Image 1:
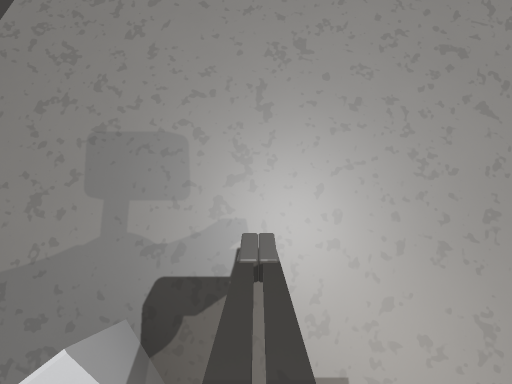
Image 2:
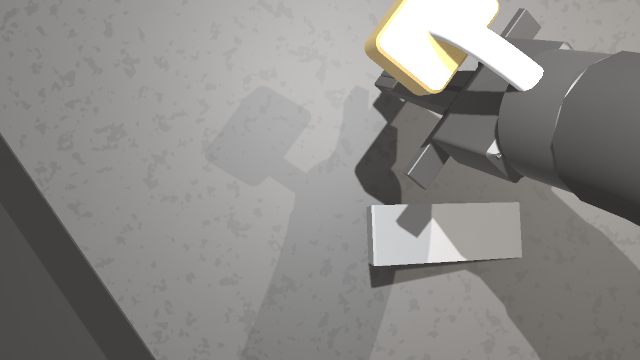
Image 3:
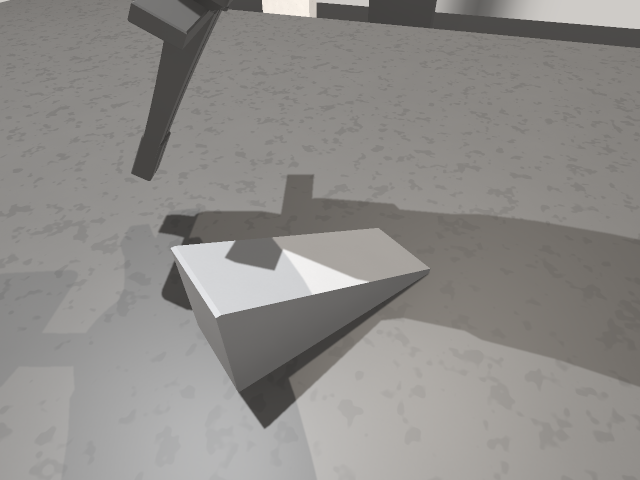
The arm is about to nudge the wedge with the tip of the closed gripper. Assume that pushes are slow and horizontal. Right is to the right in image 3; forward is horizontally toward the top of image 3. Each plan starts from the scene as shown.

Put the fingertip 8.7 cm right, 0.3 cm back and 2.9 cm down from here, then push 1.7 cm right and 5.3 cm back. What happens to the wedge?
It slides, and turns clockwise by about 30° (seen from above).

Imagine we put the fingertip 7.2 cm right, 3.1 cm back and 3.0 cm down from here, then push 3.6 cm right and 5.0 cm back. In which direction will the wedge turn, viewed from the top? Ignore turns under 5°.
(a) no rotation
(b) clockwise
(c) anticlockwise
b

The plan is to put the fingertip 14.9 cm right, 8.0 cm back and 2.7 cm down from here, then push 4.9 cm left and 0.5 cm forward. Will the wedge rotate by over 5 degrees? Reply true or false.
true

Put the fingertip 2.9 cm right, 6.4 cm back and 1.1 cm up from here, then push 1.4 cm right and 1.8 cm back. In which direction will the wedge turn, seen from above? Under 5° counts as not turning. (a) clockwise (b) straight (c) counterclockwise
c

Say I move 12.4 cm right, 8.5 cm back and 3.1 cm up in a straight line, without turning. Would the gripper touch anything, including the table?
No

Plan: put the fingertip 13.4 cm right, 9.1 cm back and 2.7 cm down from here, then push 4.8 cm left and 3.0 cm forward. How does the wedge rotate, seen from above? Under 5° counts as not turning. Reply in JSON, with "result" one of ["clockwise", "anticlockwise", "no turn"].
{"result": "anticlockwise"}
